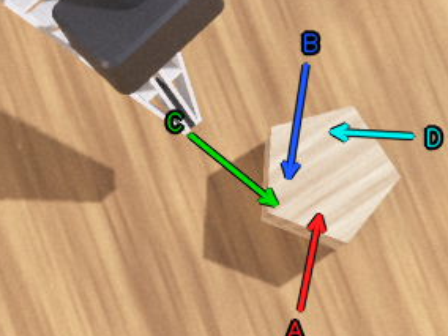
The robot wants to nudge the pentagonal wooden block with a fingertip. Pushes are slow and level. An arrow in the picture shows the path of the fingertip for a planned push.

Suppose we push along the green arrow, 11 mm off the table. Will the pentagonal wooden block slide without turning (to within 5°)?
No
